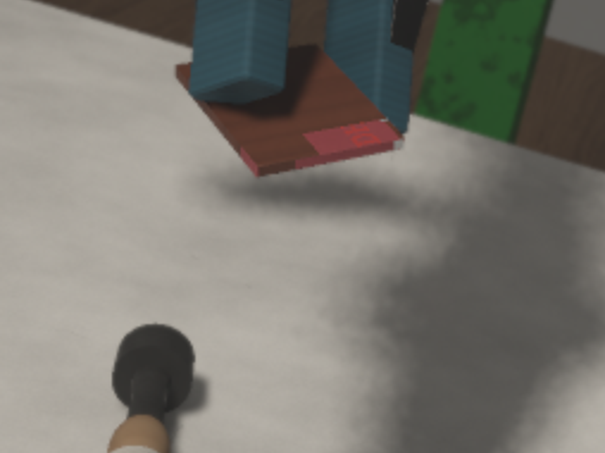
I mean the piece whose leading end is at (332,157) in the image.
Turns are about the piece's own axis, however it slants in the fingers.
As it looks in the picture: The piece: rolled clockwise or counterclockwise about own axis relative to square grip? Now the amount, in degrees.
28° counterclockwise
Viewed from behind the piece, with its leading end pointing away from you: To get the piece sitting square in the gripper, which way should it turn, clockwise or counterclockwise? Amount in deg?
28° counterclockwise
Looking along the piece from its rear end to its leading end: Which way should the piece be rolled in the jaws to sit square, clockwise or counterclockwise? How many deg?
28° counterclockwise
